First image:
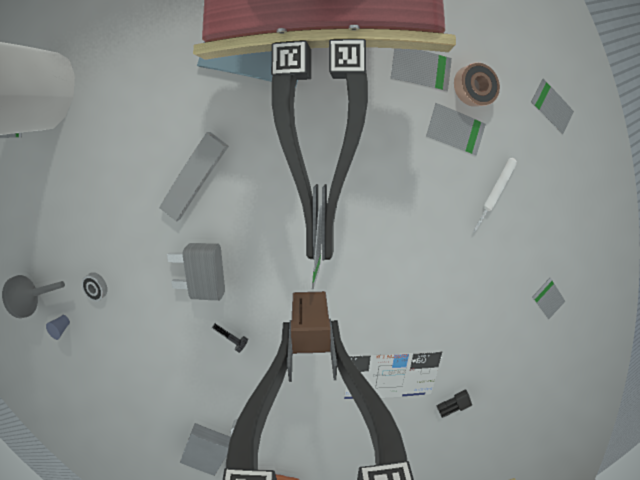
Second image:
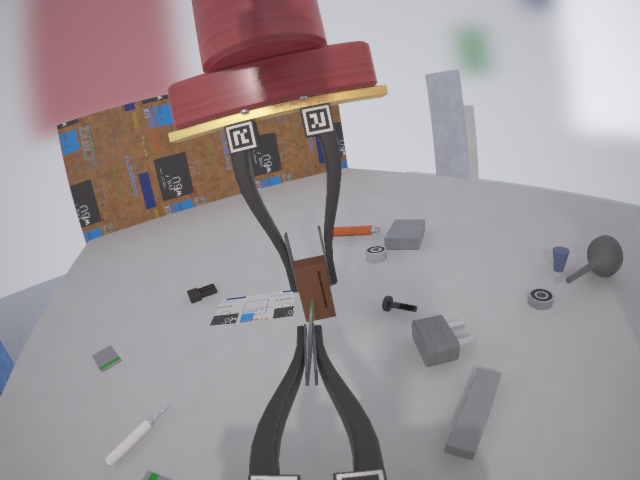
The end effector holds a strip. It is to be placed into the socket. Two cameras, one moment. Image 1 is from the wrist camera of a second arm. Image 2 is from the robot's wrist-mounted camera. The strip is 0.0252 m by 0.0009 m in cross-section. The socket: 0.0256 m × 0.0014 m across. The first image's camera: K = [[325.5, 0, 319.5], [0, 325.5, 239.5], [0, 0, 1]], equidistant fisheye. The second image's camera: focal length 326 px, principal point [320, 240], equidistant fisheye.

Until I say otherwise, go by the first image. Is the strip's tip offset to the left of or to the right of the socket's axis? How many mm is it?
8.9 mm right
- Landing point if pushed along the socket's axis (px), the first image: [316, 300]
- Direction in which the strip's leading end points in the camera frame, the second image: [0.04, -0.31, 0.95]
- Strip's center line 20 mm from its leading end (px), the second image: [310, 337]
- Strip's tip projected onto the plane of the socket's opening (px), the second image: [311, 306]

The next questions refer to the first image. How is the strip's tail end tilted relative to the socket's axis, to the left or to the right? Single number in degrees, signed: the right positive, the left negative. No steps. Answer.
5

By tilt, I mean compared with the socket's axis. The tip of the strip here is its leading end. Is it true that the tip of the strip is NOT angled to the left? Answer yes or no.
no
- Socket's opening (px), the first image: [300, 310]
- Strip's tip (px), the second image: [312, 317]

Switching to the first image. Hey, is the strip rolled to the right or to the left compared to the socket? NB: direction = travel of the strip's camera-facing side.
Left

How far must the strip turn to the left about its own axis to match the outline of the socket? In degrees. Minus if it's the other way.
-10
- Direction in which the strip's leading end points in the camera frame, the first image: [-0.08, 0.94, 0.34]
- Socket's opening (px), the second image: [322, 290]
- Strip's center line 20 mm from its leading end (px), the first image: [318, 244]
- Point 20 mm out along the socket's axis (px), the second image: [325, 305]

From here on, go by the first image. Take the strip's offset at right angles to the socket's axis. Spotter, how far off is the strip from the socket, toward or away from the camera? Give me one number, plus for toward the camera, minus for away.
-9.9 mm

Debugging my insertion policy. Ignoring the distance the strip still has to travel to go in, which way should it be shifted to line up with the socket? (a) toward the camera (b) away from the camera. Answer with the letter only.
a
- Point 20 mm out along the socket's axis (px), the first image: [298, 277]
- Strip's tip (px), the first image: [316, 278]
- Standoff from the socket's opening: 13.6 mm

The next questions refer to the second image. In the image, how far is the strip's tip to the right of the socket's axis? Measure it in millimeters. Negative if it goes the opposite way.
-7.7
